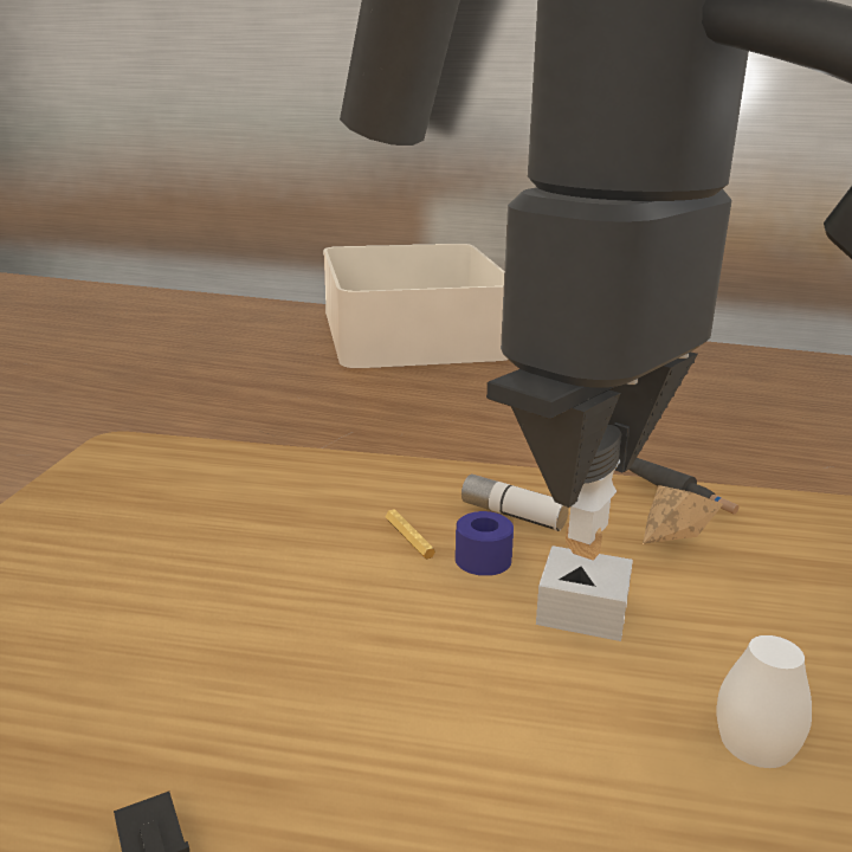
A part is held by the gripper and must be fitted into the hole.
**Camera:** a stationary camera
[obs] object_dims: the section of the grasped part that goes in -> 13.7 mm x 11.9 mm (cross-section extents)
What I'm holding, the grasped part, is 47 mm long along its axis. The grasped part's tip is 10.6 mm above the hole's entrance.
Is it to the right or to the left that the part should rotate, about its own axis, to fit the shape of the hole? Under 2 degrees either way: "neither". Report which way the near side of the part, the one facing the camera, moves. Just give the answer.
Right
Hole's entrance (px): (578, 577)
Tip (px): (585, 554)
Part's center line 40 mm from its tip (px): (595, 457)
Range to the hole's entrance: 31.9 cm
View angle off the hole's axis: 57 degrees
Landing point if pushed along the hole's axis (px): (583, 578)
